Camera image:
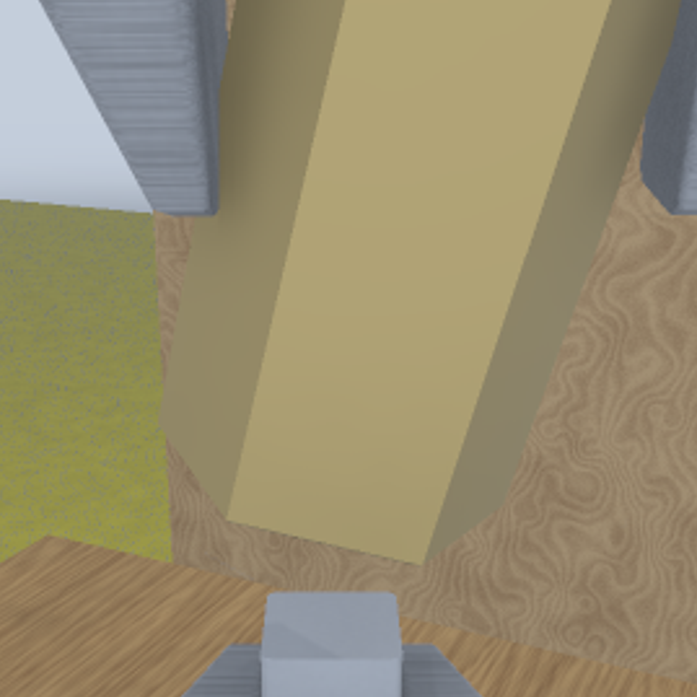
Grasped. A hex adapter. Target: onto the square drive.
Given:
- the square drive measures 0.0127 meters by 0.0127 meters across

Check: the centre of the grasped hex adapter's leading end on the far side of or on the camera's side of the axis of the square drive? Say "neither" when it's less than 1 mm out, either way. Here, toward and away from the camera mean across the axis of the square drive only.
neither
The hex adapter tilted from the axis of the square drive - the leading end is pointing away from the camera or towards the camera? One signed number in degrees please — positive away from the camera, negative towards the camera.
6
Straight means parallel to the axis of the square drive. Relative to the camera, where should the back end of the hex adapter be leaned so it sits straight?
Away from the camera
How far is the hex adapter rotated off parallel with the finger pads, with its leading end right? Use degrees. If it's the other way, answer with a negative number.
-15
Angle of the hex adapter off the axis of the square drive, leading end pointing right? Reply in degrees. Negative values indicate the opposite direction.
-14
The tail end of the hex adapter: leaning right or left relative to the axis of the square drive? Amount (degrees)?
14 deg right
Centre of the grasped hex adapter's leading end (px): (331, 467)
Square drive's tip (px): (331, 623)
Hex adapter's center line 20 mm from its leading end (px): (390, 252)
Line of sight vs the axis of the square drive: 61 deg
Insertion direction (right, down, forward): [0.00, 0.91, 0.41]
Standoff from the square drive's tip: 15.7 mm
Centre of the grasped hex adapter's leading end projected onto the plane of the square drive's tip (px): (331, 622)
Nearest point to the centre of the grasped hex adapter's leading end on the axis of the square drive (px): (331, 468)
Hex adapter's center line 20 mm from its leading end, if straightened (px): (331, 239)
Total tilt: 15 deg
